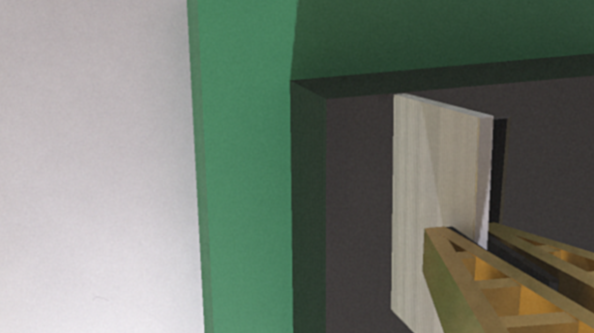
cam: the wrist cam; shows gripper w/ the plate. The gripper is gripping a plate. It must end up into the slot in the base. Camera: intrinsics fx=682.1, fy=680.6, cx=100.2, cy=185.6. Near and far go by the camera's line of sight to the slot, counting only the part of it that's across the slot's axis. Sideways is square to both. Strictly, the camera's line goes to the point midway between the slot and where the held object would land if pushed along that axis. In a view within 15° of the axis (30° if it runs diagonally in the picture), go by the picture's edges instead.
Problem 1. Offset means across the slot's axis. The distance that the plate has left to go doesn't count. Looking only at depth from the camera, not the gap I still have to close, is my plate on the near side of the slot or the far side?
It's on the near side.
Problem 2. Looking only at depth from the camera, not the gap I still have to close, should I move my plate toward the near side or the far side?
Toward the far side.
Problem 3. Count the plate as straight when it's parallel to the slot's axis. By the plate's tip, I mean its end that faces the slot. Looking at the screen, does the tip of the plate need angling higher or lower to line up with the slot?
Higher
